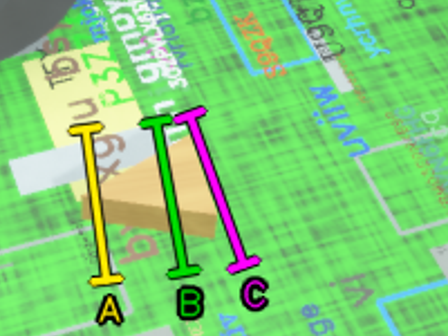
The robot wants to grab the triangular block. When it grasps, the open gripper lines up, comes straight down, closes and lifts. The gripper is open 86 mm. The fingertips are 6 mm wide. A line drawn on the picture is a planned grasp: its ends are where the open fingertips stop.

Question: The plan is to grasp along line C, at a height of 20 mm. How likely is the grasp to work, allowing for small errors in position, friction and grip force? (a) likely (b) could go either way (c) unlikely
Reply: c
